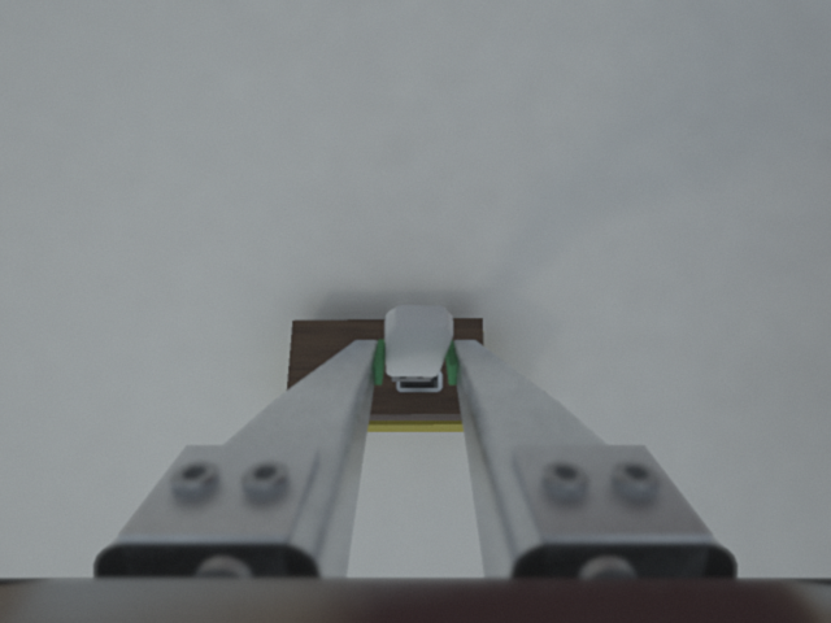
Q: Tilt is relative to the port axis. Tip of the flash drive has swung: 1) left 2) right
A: 1
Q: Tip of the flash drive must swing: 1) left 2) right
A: 2
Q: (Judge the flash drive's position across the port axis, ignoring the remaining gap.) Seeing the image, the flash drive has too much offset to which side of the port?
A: The left
